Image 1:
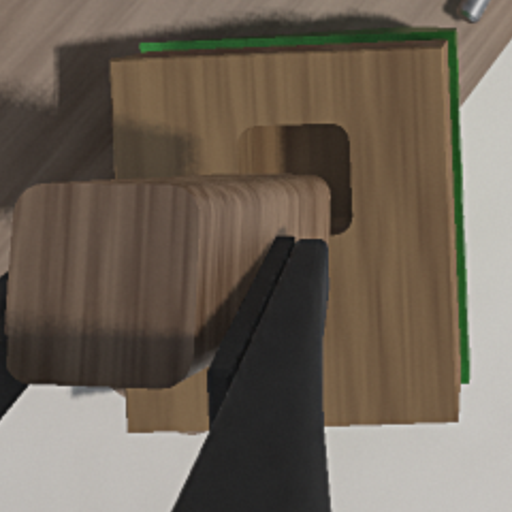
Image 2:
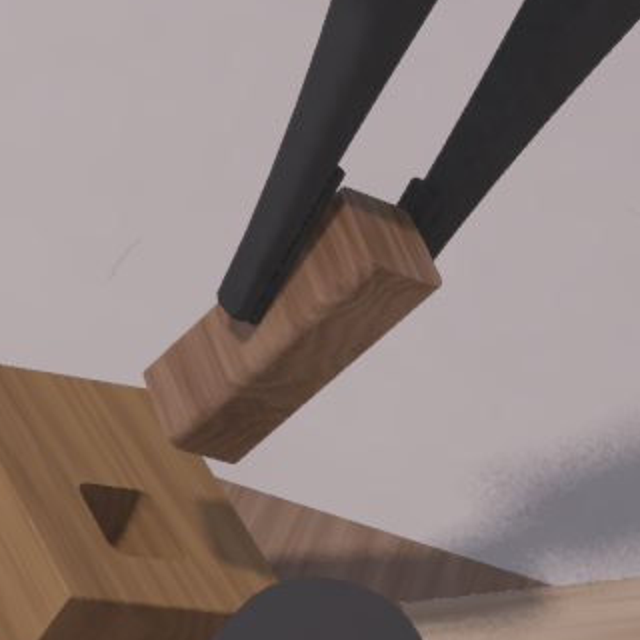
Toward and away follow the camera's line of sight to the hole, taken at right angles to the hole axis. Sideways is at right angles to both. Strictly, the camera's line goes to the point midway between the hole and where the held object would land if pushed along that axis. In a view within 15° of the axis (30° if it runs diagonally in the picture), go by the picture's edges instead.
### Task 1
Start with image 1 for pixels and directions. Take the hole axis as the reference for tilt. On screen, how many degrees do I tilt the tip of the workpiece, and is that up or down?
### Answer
10°, up

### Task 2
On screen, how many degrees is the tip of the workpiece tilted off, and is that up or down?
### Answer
10°, down

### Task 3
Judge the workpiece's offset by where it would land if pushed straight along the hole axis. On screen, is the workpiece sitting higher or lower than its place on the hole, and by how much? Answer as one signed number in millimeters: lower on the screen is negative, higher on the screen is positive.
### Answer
-4 mm

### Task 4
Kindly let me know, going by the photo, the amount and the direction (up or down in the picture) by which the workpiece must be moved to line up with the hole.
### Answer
Up, 4 mm

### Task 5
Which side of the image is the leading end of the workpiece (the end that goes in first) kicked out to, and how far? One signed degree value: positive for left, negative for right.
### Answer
-5°

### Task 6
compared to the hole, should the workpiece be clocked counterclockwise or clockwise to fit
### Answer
counterclockwise

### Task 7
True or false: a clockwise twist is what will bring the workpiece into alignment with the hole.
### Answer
False

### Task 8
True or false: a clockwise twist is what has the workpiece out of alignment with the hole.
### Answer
True
